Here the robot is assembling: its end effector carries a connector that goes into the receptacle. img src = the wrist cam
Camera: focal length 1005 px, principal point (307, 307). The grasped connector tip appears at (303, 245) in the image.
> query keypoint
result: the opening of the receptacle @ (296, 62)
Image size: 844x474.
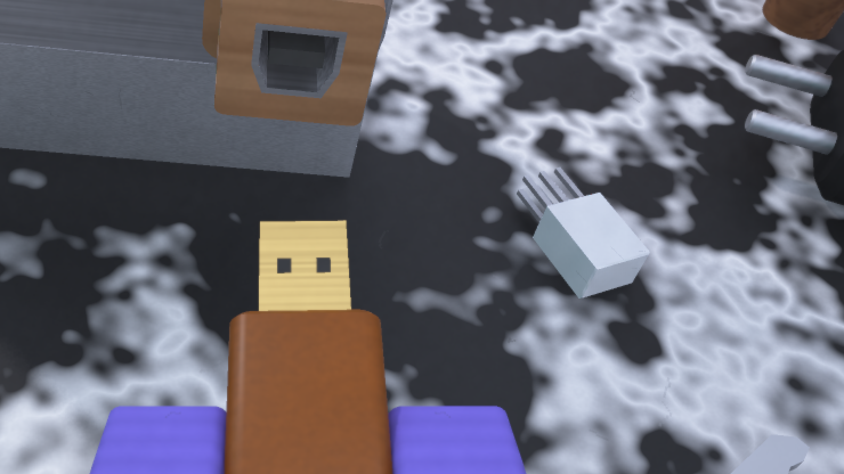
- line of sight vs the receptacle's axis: 37.2°
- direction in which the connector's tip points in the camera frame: [-0.02, -0.78, 0.63]
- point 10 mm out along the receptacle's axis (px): (297, 119)
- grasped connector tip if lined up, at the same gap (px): (301, 250)
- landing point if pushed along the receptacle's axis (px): (298, 57)
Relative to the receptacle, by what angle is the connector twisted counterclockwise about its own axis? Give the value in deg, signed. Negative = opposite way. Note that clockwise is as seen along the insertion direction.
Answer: +7.8
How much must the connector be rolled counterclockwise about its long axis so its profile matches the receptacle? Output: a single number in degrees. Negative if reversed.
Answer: -7.8
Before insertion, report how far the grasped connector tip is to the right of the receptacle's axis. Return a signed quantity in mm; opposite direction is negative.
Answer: +0.2
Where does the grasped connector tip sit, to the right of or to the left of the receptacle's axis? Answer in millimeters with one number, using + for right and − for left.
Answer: +0.2
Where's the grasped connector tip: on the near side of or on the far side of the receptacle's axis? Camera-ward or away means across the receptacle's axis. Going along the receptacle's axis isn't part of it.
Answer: near side
